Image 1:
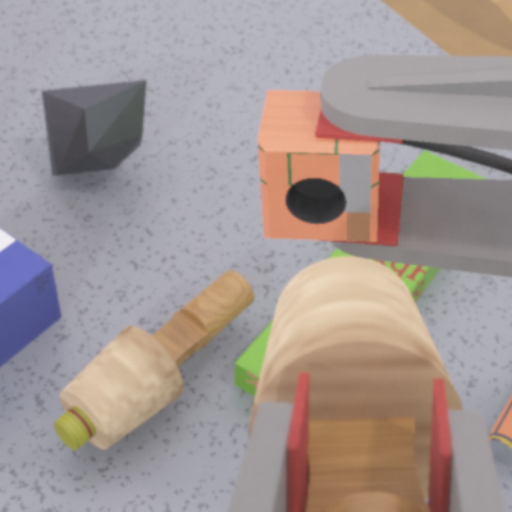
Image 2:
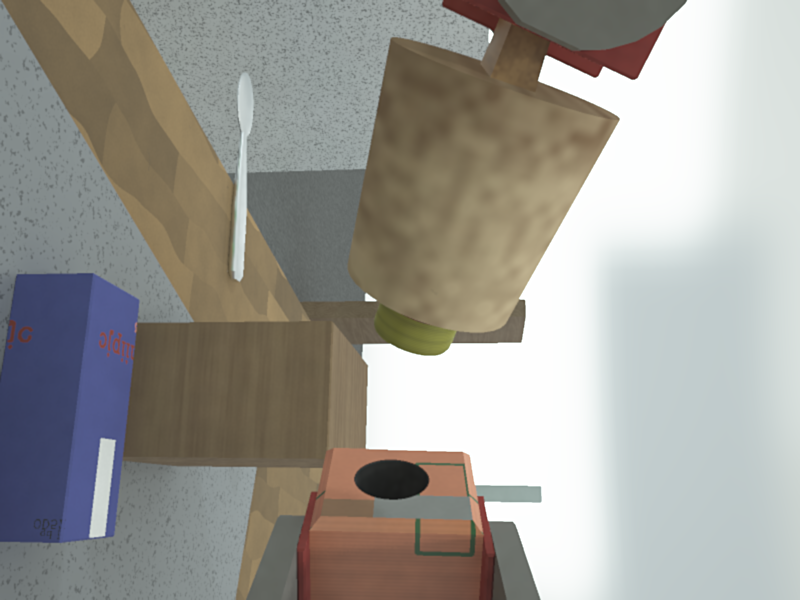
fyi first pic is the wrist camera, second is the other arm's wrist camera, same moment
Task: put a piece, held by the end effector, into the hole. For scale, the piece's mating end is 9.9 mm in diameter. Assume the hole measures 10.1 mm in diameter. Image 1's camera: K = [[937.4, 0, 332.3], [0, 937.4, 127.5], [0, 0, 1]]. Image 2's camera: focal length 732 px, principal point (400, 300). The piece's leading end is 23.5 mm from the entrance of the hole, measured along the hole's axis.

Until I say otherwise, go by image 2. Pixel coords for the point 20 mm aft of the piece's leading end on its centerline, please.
(466, 183)

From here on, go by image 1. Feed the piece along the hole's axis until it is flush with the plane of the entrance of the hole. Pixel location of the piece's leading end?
(349, 193)

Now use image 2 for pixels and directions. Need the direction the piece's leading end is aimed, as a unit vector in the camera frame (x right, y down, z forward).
[-0.31, 0.87, 0.38]

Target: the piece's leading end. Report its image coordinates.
(411, 335)

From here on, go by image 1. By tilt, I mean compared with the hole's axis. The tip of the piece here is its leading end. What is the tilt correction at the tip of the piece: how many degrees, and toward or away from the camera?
17° toward the camera

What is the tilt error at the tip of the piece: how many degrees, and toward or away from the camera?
17° away from the camera

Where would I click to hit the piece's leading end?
(342, 295)

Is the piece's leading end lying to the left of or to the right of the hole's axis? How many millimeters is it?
5.6 mm right

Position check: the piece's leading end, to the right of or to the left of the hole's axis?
right

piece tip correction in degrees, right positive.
4

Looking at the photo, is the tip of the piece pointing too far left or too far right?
It's pointing too far left.

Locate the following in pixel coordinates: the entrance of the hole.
(315, 201)

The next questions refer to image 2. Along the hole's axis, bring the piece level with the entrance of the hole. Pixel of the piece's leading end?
(406, 502)

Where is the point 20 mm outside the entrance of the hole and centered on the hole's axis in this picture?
(394, 344)

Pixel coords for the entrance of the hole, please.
(391, 478)

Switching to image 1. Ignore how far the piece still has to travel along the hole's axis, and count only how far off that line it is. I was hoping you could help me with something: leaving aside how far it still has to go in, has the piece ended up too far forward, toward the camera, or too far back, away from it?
forward

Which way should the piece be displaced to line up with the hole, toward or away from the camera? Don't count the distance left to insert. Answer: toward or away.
away

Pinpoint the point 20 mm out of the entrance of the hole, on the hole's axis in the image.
(306, 286)

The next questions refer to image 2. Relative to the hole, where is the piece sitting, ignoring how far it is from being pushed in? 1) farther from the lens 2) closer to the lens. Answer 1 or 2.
2

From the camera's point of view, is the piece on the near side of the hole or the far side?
The near side.

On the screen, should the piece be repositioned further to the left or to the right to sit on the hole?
It should be repositioned further to the left.

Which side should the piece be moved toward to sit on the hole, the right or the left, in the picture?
left
